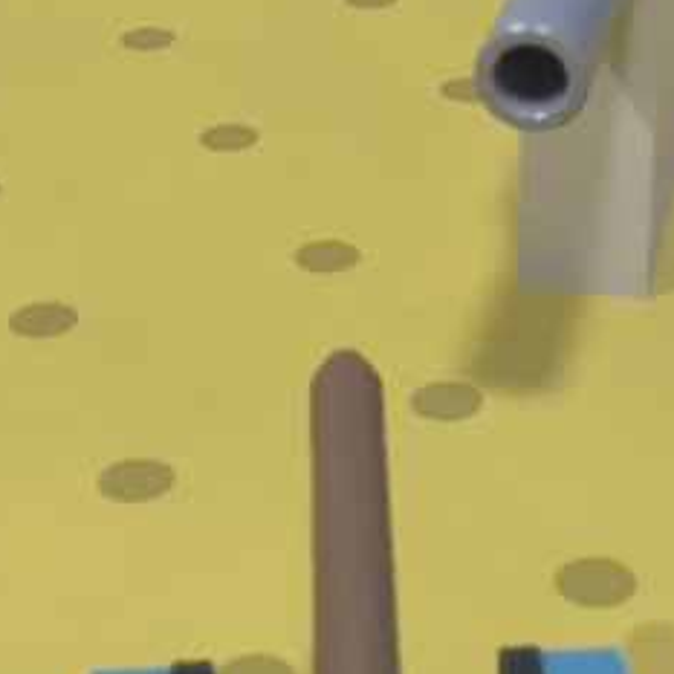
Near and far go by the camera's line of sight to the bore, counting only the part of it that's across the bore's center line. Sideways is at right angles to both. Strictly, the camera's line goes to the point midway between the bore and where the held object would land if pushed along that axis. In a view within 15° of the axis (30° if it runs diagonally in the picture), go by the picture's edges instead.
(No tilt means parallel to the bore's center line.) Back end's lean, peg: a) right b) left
a

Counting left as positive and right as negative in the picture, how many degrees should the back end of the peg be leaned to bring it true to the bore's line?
15.0°

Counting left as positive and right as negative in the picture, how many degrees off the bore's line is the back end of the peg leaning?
-15.0°

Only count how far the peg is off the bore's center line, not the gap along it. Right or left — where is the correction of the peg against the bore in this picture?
Right

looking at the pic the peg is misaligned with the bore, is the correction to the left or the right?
to the right

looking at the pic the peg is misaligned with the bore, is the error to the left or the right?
to the left

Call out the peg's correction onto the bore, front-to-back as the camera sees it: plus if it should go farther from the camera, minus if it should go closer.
-6 mm

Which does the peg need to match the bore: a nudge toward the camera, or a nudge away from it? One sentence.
It needs a nudge toward the camera.

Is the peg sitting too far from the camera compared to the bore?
Yes
